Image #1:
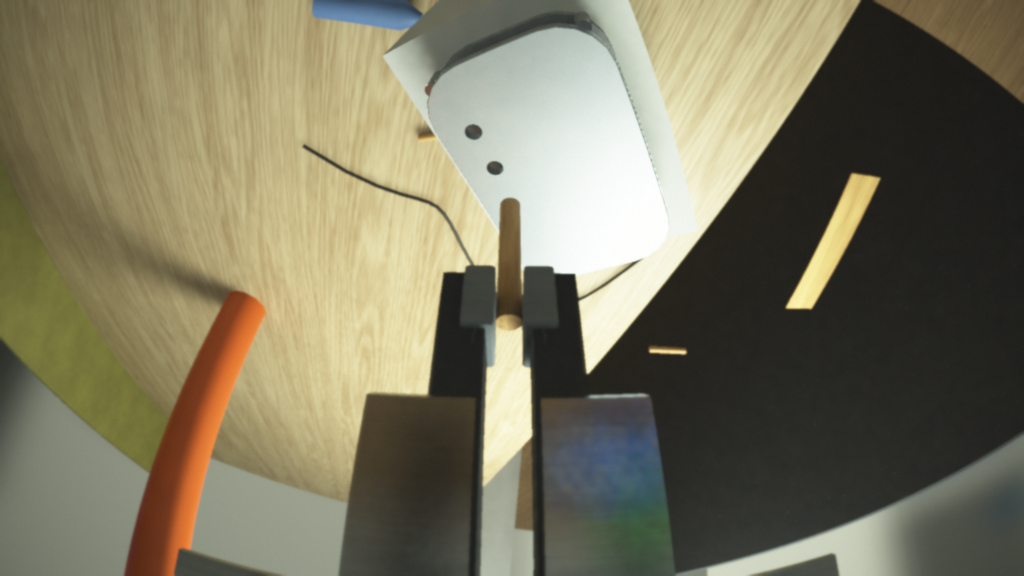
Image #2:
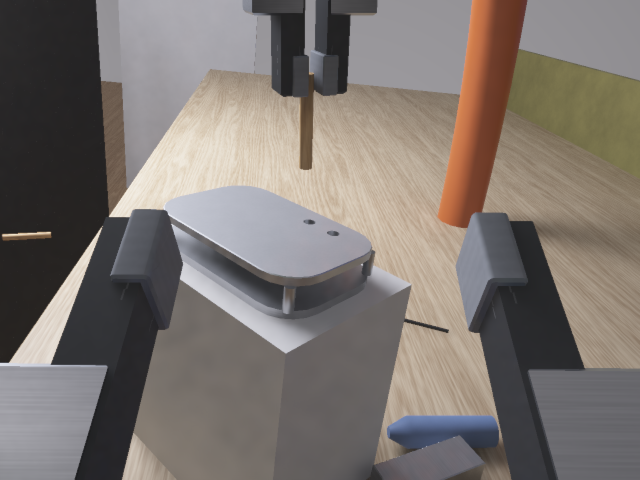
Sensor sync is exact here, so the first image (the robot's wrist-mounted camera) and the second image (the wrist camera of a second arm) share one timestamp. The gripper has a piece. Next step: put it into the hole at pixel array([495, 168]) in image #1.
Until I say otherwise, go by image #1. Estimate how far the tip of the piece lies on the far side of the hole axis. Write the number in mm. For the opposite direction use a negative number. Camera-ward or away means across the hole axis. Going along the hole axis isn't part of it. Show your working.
Image #1: tip at (510, 205), hole at (495, 168)
Image #2: tip at (305, 167), hole at (309, 221)
Let g be the gap along the axis, d the offset away from image #1's camera, and s the offset to the right in image #1
s ≈ 6.9 mm
In image #1 it looks 9.5 mm out along the axis: 0.57 g + 0.82 d - 0.03 s = 9.5
In image #2 it looks 24.2 mm out along the axis: 0.92 g + 0.38 d - 0.09 s = 24.2
Solving: g = 31.0 mm, d = -9.7 mm
So: -9.7
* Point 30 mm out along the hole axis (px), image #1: (482, 223)
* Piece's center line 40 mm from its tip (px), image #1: (509, 317)
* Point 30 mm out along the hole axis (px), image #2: (315, 164)
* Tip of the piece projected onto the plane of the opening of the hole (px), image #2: (299, 229)
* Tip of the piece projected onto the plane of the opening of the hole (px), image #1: (519, 149)
